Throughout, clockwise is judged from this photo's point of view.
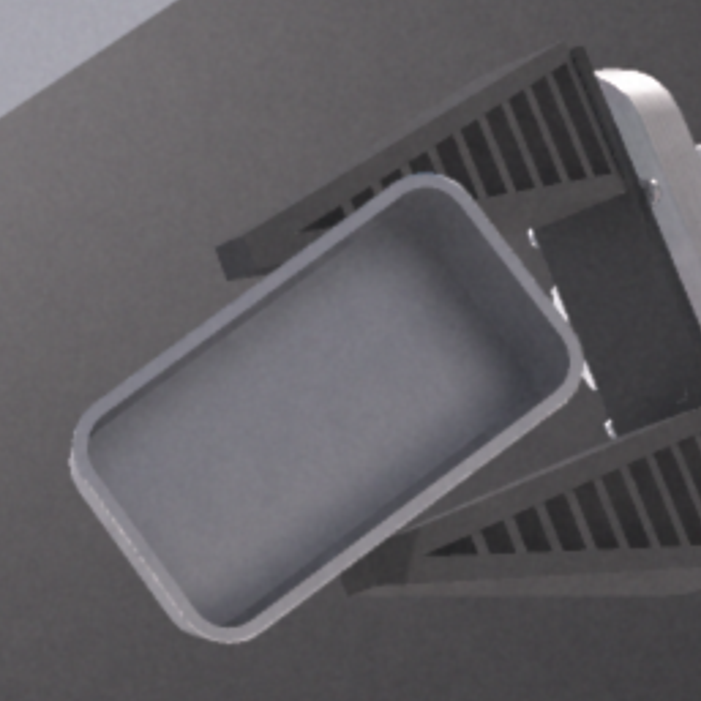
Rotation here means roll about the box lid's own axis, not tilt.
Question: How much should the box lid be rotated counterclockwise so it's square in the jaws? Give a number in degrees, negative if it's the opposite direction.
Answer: -16

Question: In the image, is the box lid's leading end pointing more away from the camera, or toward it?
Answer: toward

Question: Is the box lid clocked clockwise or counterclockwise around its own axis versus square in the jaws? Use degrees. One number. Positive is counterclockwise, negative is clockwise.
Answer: 16
